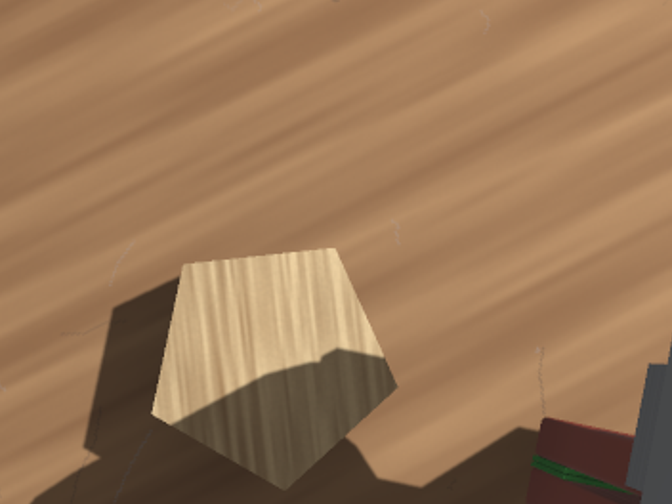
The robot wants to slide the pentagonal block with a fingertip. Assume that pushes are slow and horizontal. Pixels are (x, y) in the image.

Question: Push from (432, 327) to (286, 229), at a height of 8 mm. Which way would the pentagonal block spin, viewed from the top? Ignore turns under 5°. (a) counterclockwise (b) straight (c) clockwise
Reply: a
